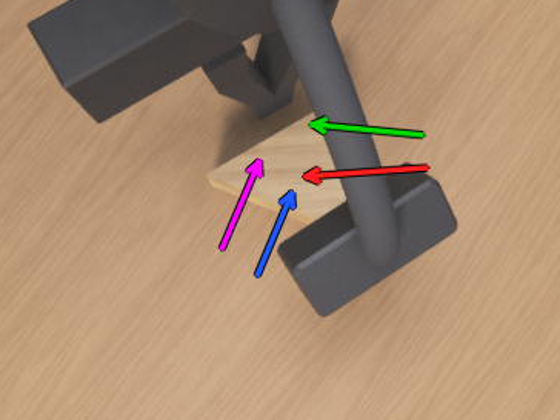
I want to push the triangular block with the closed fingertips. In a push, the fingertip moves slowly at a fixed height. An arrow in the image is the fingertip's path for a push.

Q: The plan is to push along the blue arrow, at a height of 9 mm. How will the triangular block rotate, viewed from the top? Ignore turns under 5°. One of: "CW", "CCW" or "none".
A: none
